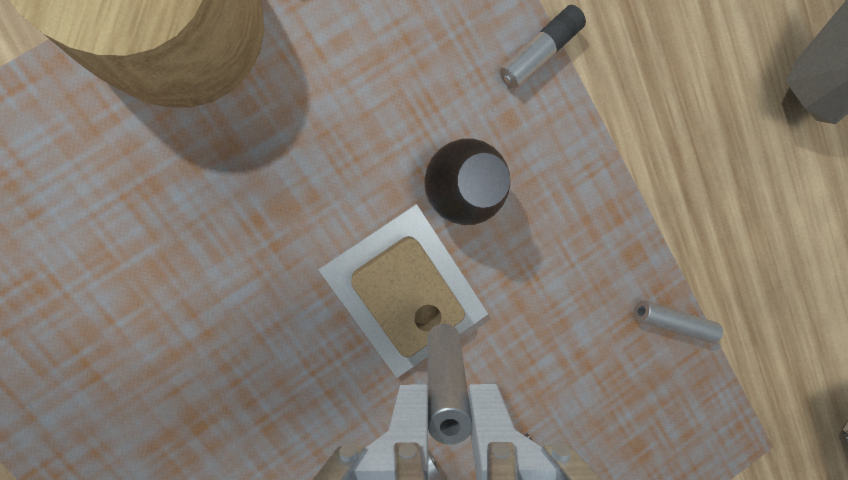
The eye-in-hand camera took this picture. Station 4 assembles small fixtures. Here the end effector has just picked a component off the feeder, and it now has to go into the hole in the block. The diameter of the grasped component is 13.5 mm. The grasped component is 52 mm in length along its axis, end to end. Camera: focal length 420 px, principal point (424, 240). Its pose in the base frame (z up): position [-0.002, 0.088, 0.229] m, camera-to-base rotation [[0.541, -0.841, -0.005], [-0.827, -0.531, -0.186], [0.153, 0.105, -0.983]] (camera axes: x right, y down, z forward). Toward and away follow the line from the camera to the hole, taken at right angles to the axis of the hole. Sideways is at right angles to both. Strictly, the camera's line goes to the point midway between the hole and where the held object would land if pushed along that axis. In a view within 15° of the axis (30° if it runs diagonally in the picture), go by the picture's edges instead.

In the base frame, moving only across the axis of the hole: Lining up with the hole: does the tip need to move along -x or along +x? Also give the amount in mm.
-x, 3.0 mm
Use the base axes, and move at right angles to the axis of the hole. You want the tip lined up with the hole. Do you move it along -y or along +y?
-y
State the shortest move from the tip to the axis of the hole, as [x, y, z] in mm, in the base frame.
[-3.0, -2.0, 0.0]
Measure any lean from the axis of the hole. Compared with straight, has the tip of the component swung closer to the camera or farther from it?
closer
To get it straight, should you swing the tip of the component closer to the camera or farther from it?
farther
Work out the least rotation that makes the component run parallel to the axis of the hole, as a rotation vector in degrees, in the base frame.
[1, 14, 0]
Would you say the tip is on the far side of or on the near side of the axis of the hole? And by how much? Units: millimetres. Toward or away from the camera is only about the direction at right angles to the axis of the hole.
Near side, 3.2 mm
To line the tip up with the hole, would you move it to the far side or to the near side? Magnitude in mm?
Far side, 3.2 mm
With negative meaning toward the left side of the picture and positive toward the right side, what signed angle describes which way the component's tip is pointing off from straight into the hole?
+13.4°
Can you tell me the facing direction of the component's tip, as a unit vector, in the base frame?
[0.25, -0.02, -0.97]
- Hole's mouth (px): (427, 318)
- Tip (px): (443, 337)
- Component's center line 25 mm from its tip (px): (446, 373)
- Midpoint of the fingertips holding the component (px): (448, 402)
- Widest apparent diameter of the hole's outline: 28 px
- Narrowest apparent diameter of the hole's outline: 26 px
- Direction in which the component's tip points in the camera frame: [0.01, -0.30, 0.95]
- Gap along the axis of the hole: 41.2 mm
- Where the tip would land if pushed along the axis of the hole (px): (427, 311)
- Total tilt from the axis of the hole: 14.5 degrees
